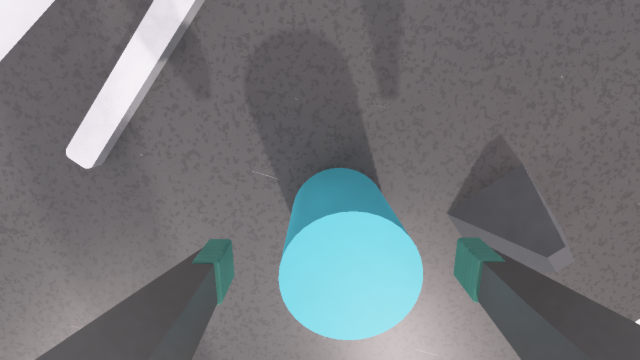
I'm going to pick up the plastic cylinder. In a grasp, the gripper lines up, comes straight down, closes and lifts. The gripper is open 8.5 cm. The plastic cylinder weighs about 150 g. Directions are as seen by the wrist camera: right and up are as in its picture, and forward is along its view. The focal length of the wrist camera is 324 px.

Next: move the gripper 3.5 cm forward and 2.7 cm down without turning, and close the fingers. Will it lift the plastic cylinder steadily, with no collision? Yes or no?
No

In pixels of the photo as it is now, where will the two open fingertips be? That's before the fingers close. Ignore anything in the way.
[253, 296] and [426, 295]

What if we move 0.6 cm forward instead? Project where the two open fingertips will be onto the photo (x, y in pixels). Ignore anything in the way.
[237, 254] and [448, 253]

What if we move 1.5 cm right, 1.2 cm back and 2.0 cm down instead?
[268, 324] and [513, 322]
